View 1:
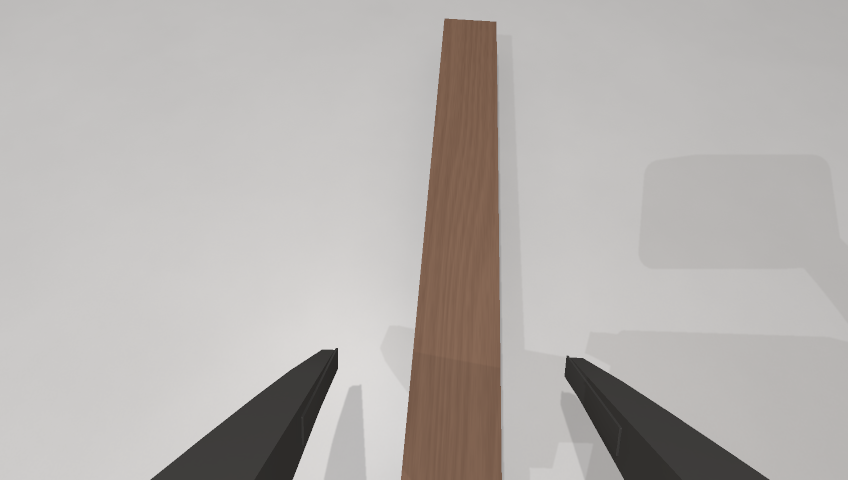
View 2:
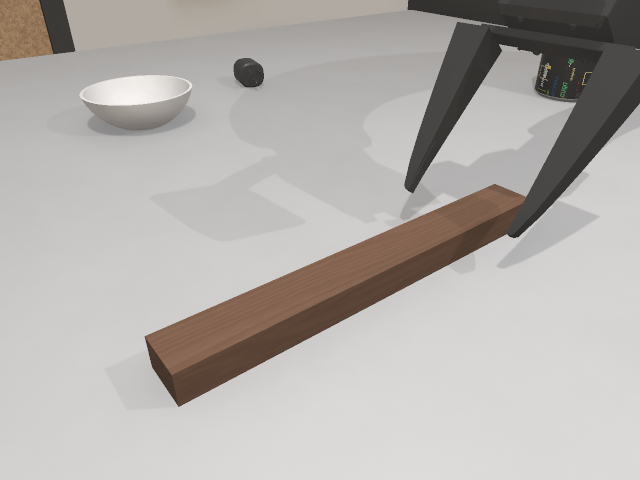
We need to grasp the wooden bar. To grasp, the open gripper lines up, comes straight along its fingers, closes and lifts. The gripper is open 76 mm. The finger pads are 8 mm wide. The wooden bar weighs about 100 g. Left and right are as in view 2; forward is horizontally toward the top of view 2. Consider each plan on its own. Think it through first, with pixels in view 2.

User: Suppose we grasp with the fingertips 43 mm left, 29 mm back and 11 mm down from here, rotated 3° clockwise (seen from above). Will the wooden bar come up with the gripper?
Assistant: Open fingertips: (351, 226) and (440, 280)
Their height above the table: 16 mm
Way in: clear.
The fingers overlap it by 9 mm from their tips.
Width at the pads: 30 mm
Once gripped, the pads press on it head-on.
Weight: about 100 g
Center of mass: (374, 268)
The pads can hold that.
Answer: Yes.

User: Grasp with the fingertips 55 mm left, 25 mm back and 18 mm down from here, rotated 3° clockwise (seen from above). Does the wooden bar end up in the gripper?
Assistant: Open fingertips: (333, 232) and (416, 286)
Their height above the table: 9 mm
Way in: clear.
The fingers overlap it by 18 mm from their tips.
Width at the pads: 31 mm
Once gripped, the pads press on it head-on.
Weight: about 100 g
Center of mass: (374, 268)
The pads can hold that.
Answer: Yes.

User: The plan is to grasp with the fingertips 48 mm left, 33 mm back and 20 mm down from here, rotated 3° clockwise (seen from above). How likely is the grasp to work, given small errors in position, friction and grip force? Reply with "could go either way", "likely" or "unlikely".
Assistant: Open fingertips: (345, 240) and (431, 297)
Their height above the table: 7 mm
Way in: clear.
The fingers overlap it by 20 mm from their tips.
Width at the pads: 30 mm
Once gripped, the pads press on it head-on.
Weight: about 100 g
Center of mass: (374, 268)
The pads can hold that.
Answer: likely

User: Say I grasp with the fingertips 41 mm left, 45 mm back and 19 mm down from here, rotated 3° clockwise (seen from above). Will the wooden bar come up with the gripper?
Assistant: Open fingertips: (355, 249) and (448, 309)
Their height above the table: 8 mm
Way in: clear.
The fingers overlap it by 19 mm from their tips.
Width at the pads: 31 mm
Once gripped, the pads press on it head-on.
Weight: about 100 g
Center of mass: (374, 268)
The pads can hold that.
Answer: Yes.

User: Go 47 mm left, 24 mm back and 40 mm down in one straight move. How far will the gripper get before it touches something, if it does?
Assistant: Path of the gripper's tip: (455, 211) to (382, 283)
Height above the table: 27 mm to -13 mm
After 42 mm, a finger hits the table at (460, 285).
Answer: About 42 mm

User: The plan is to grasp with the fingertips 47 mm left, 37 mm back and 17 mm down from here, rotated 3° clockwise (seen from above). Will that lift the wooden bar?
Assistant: Open fingertips: (346, 239) and (435, 297)
Their height above the table: 10 mm
Way in: clear.
The fingers overlap it by 17 mm from their tips.
Width at the pads: 30 mm
Once gripped, the pads press on it head-on.
Weight: about 100 g
Center of mass: (374, 268)
The pads can hold that.
Answer: Yes.

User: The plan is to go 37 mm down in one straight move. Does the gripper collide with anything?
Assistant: Path of the gripper's tip: (455, 211) to (448, 259)
Height above the table: 27 mm to -10 mm
After 25 mm, a finger hits the table at (502, 270).
Answer: Yes.

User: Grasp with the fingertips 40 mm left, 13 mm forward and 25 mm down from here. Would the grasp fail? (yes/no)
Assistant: Open fingertips: (350, 214) and (431, 257)
Their height above the table: 2 mm
Way in: a finger hits the wooden bar at (454, 222).
Answer: yes
